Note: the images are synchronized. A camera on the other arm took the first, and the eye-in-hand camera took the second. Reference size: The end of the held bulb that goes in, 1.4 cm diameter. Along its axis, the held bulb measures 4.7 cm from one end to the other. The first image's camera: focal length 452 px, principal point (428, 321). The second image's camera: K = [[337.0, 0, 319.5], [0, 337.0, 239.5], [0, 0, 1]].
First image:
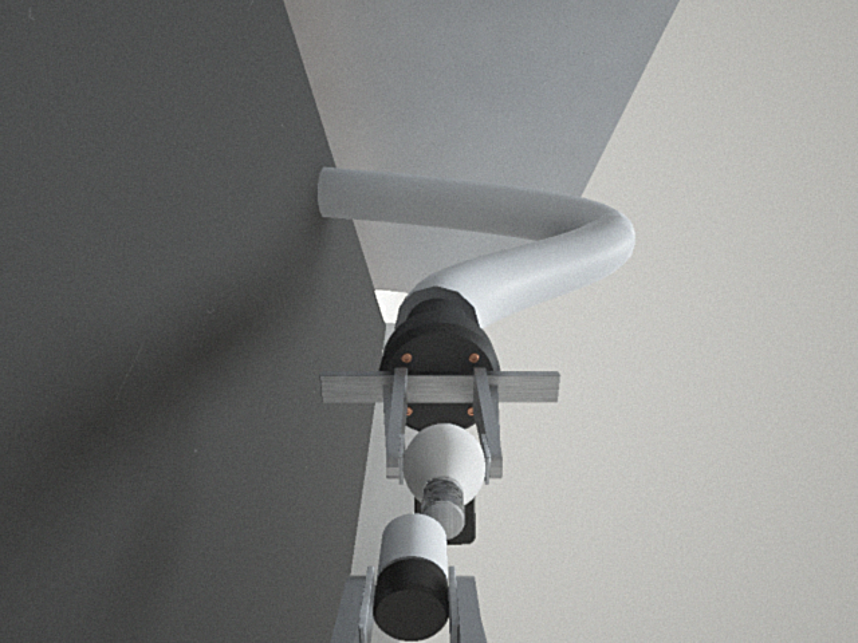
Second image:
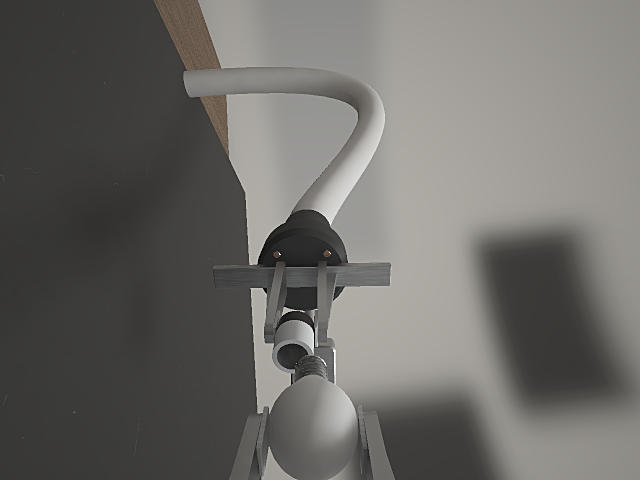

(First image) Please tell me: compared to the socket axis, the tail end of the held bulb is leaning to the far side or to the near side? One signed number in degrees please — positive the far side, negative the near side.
+5
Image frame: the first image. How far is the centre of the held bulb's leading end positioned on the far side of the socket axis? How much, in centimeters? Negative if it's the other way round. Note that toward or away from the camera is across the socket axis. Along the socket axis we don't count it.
-0.03
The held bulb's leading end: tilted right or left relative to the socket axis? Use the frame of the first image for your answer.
Left
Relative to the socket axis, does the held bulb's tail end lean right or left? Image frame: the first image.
Right
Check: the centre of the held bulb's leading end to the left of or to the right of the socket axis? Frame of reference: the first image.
Right
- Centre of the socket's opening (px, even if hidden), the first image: (413, 539)
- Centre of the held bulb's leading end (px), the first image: (442, 521)
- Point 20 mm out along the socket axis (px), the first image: (415, 493)
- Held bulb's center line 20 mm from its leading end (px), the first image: (443, 484)
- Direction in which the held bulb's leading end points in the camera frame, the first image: [-0.05, 0.22, -0.97]
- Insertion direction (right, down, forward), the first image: [0.00, 0.31, -0.95]
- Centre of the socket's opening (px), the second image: (292, 356)
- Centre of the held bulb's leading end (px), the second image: (311, 367)
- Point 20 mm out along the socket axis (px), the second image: (288, 391)
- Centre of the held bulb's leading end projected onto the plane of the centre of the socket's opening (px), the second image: (311, 357)
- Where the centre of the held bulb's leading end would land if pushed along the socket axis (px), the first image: (442, 538)
